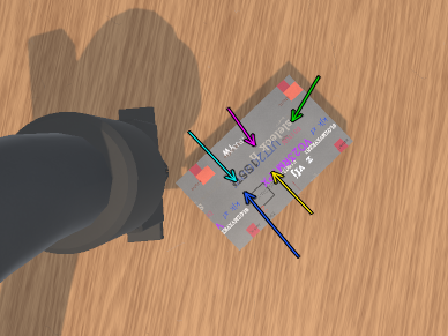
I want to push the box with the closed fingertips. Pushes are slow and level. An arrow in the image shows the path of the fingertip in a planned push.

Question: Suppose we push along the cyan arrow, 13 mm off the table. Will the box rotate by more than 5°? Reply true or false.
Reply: true
